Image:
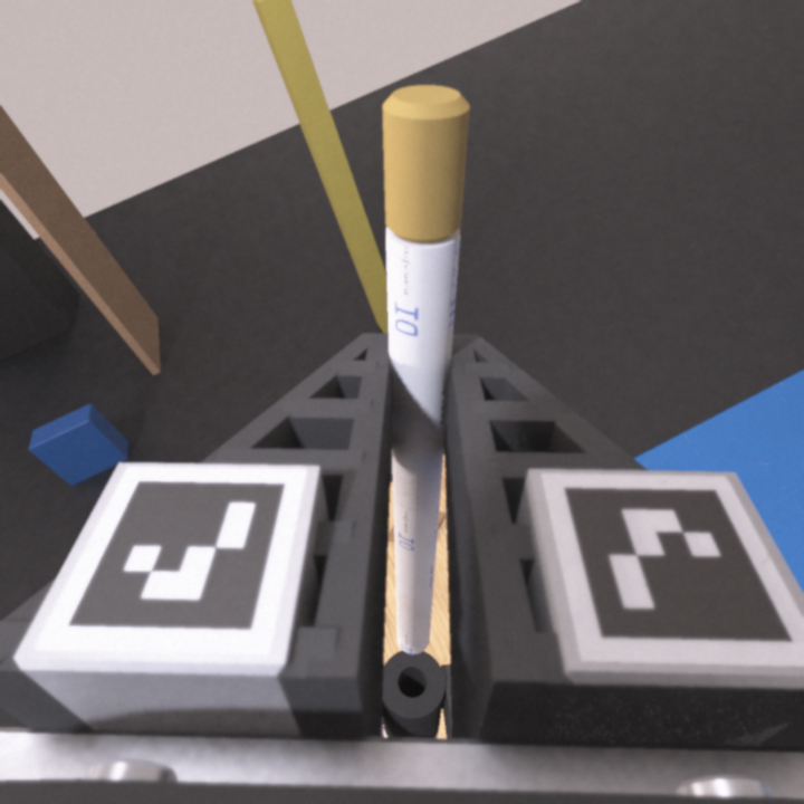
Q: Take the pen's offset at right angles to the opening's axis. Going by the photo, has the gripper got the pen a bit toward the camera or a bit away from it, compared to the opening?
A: A bit toward the camera, 1.4 mm.

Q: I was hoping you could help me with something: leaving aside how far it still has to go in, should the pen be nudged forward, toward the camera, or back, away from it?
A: back
